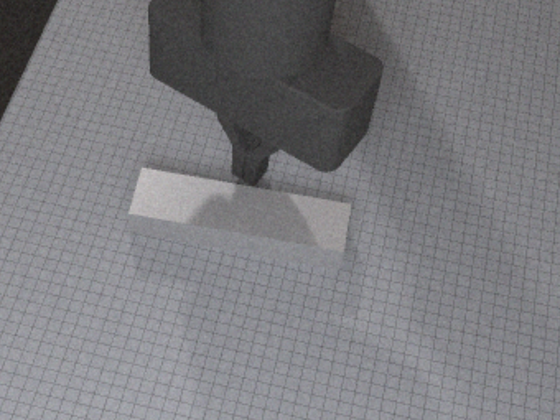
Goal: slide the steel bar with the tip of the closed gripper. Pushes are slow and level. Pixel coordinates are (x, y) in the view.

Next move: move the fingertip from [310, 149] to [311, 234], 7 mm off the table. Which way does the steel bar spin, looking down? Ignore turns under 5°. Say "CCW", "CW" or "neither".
CW
